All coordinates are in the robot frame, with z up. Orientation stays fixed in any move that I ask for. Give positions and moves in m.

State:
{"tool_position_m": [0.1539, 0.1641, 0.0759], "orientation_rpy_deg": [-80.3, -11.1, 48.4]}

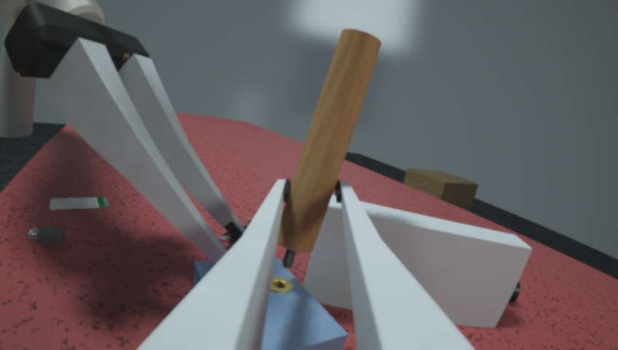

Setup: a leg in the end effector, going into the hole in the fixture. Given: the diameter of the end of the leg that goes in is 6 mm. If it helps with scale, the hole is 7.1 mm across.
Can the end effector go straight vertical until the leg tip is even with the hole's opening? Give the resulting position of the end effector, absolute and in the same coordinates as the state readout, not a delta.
[0.1539, 0.1641, 0.0651]
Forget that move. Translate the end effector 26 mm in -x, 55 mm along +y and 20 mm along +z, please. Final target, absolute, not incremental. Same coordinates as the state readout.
[0.1279, 0.2191, 0.0959]
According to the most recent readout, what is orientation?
[-80.3, -11.1, 48.4]
